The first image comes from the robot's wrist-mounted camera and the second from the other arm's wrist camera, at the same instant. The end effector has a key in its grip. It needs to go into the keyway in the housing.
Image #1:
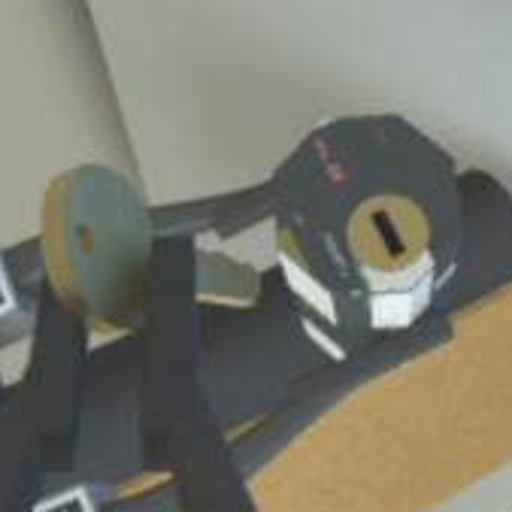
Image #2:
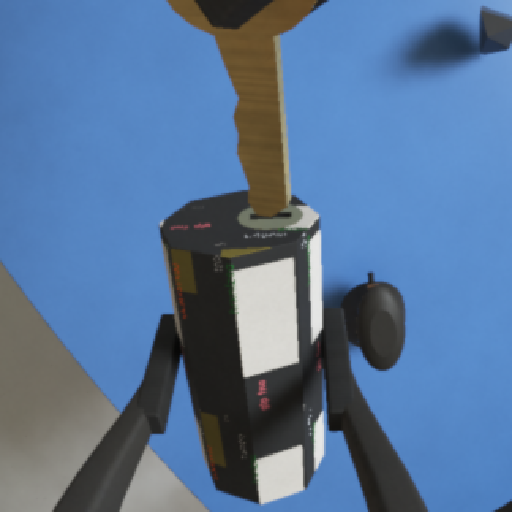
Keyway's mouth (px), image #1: (388, 233)
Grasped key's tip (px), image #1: (253, 280)
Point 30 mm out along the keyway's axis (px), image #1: (387, 176)
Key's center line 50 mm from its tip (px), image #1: (82, 244)
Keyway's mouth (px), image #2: (270, 215)
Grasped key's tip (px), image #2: (265, 211)
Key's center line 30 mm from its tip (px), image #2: (248, 58)
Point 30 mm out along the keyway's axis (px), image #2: (261, 84)
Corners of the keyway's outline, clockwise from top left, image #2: (250, 214), (291, 212), (291, 217), (249, 219)
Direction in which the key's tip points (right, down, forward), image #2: [0.07, 0.64, 0.77]
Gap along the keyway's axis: 12.0 mm
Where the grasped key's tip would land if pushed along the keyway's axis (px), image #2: (270, 271)
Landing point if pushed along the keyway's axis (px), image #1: (261, 297)
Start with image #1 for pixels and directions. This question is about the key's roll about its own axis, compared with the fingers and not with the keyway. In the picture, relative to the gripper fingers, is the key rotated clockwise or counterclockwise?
It's rotated counterclockwise.
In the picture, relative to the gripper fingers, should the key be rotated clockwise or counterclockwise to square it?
It should be rotated clockwise.
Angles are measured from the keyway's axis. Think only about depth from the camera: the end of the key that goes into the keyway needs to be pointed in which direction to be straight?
Toward the camera
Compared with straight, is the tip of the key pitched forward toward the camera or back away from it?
The tip is pitched back away from the camera.
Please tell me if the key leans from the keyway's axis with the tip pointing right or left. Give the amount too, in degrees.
Right, 21 degrees
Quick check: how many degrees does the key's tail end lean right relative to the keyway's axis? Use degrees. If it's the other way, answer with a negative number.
-21
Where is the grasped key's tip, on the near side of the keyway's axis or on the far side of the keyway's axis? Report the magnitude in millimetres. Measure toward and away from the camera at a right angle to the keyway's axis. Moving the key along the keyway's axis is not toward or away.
Near side, 6.6 mm
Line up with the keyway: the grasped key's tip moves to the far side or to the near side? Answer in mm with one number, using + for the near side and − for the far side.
-6.6
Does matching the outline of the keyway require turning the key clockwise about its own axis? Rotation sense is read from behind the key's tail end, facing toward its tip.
No
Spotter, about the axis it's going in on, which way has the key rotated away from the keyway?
Clockwise
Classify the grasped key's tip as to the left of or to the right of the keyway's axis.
Left
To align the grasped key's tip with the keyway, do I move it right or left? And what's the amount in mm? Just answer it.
Right, 25.0 mm
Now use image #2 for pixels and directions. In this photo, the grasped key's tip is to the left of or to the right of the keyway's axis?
Left
